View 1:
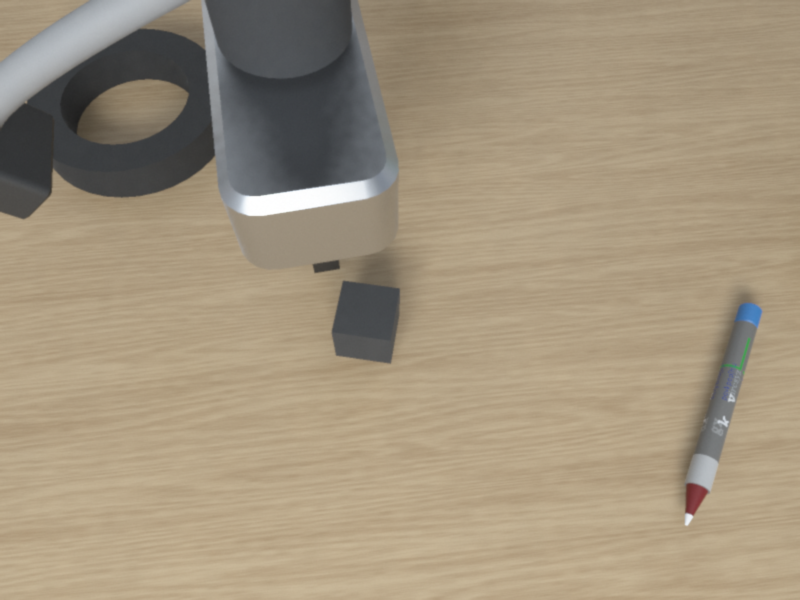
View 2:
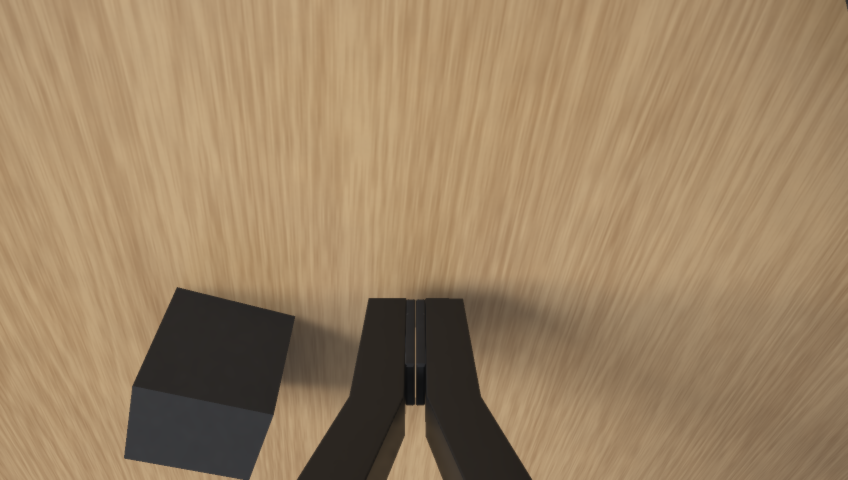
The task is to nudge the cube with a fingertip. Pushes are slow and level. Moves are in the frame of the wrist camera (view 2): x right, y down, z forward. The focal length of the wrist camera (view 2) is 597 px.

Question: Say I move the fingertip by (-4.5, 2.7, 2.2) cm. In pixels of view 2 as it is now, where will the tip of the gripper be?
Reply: (252, 408)

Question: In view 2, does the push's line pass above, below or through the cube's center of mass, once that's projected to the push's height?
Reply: Below it

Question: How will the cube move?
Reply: It slides, and turns clockwise by about 25° (seen from above).
